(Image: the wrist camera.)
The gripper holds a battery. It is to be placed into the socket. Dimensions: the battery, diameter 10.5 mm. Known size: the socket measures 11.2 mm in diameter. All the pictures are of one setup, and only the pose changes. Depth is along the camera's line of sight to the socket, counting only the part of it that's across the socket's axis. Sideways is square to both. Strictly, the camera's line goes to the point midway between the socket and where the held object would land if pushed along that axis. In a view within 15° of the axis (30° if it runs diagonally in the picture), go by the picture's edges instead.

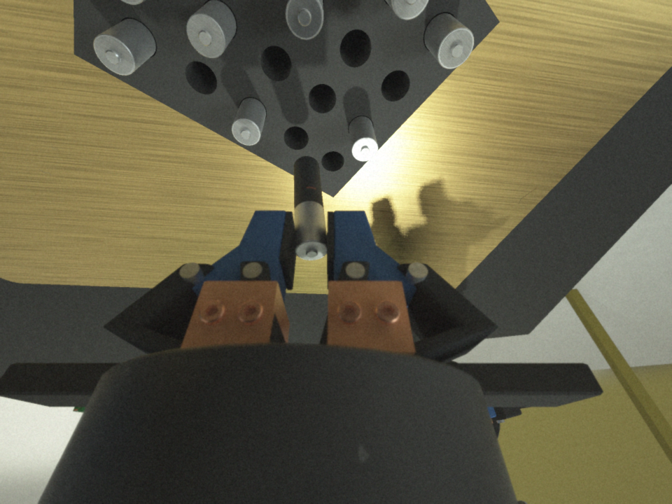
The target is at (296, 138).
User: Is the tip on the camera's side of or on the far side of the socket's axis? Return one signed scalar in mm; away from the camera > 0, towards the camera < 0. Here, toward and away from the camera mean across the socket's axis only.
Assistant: +0.7
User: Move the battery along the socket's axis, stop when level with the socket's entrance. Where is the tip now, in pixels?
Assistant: (307, 141)
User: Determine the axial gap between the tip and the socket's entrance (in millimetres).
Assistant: 19.5 mm

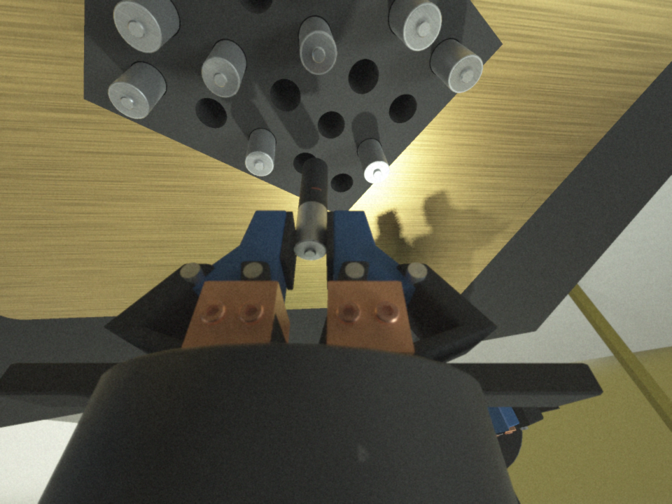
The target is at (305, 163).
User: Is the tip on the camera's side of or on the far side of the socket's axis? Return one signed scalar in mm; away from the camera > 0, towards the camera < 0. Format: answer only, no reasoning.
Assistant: -4.8
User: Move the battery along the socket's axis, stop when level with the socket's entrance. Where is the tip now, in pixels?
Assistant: (314, 153)
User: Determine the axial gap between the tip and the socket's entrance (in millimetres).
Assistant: 11.3 mm

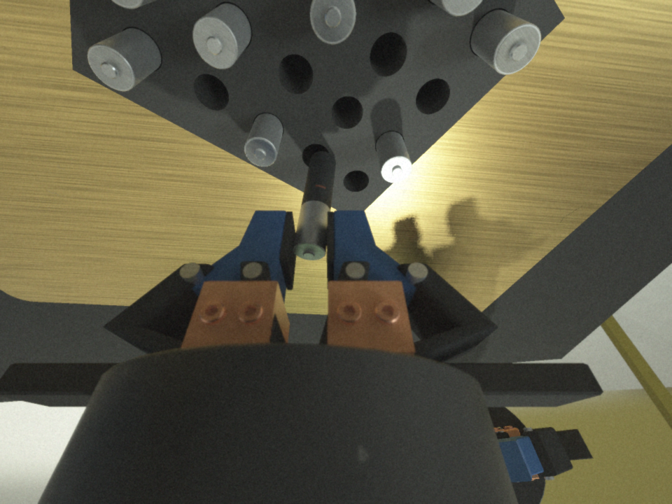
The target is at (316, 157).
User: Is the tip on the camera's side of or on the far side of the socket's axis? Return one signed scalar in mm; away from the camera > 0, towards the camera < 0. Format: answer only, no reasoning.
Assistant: +1.4
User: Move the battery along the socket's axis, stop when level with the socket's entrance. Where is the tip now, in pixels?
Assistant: (323, 160)
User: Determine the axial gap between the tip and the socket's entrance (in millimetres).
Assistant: 0.8 mm

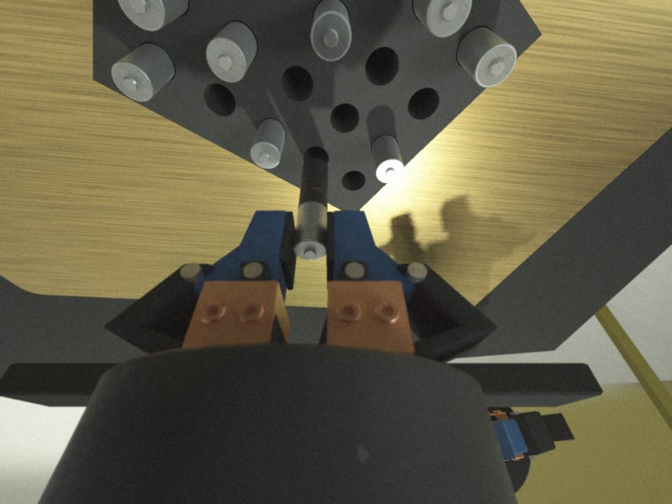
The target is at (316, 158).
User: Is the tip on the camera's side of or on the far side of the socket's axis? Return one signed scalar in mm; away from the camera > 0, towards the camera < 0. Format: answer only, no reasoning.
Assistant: 0.0
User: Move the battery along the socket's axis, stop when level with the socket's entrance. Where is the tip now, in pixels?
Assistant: (316, 158)
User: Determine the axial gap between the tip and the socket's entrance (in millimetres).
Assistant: 7.4 mm

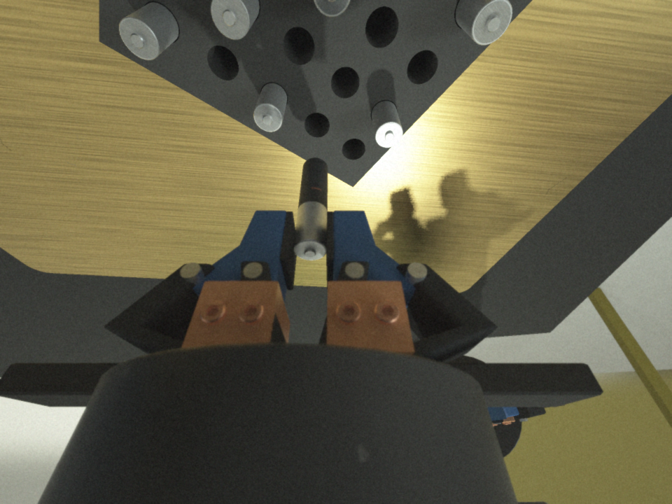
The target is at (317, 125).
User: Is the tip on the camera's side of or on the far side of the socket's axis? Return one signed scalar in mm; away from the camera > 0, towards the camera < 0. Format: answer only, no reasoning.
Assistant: +7.0
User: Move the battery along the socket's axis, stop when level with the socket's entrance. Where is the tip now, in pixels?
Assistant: (317, 140)
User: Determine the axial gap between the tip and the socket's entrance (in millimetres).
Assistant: 21.3 mm

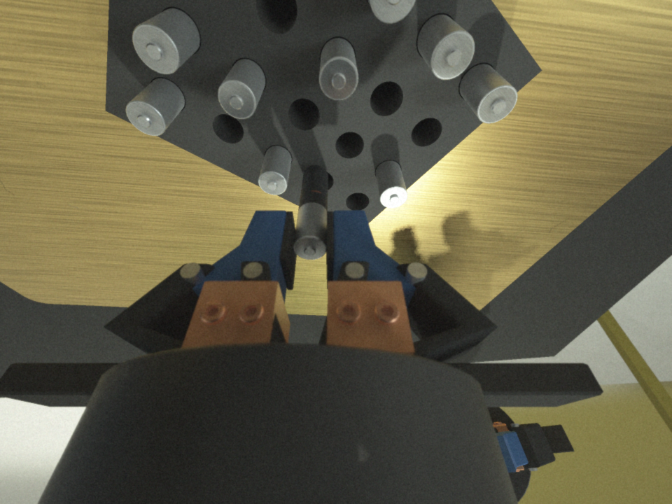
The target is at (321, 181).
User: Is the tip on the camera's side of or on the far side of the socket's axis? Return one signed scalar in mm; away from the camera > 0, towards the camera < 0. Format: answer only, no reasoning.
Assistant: -4.1
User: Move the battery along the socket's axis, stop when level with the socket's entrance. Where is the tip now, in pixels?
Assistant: (315, 173)
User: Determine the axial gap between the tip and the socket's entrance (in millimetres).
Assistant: 2.0 mm

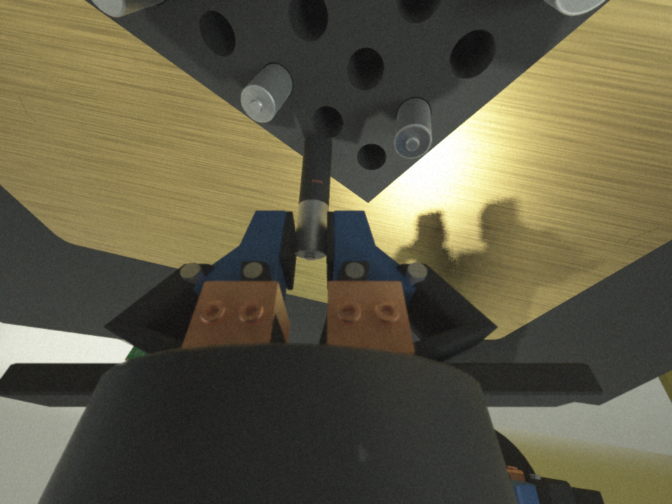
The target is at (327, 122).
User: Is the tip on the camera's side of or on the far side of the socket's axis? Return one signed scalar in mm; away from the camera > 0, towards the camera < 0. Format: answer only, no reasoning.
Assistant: +8.3
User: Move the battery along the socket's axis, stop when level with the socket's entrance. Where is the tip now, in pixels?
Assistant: (319, 141)
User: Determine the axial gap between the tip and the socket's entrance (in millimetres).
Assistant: 1.9 mm

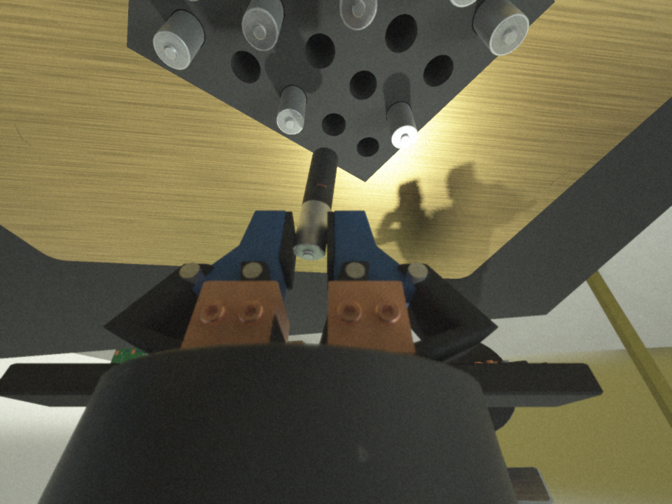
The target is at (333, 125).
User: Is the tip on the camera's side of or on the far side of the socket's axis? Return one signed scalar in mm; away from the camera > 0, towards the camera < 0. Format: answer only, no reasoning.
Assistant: -2.1
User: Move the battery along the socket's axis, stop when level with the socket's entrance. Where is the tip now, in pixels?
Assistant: (326, 120)
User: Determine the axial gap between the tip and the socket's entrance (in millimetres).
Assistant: 25.9 mm
